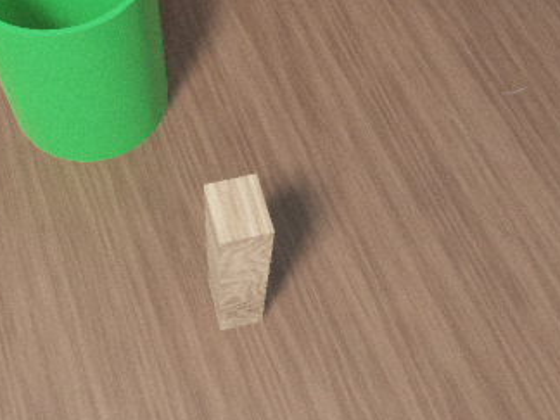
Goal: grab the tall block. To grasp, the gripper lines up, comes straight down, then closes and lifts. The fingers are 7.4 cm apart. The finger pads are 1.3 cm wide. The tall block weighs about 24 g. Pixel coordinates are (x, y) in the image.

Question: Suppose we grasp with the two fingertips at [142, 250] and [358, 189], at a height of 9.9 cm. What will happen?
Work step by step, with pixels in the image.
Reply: Way in: clear.
Between the pads: nothing. They close 1.0 cm short of it.
Answer: The fingers miss it, and close on air.
